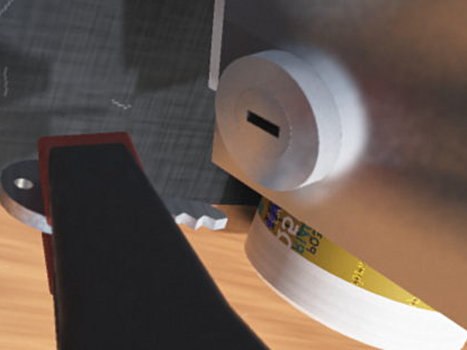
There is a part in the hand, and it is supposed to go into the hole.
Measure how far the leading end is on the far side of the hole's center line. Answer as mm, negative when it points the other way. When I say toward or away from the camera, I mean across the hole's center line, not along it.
+17
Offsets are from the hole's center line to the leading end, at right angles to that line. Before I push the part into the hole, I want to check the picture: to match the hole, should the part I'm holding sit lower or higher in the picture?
higher
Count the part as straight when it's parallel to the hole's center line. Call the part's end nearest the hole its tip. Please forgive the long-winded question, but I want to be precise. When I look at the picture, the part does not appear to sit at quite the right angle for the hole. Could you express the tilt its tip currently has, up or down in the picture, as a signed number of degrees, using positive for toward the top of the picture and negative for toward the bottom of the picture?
-26°
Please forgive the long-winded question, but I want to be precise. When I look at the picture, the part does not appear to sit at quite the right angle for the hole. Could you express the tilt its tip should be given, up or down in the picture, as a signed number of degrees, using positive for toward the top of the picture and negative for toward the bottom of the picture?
+26°
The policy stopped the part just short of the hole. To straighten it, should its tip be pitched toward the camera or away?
Its tip should be pitched away from the camera.
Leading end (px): (224, 219)
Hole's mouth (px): (262, 123)
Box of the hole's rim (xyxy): [246, 109, 280, 138]
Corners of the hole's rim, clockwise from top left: (247, 109), (280, 127), (278, 138), (246, 120)
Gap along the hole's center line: 5 mm
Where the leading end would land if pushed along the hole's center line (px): (242, 212)
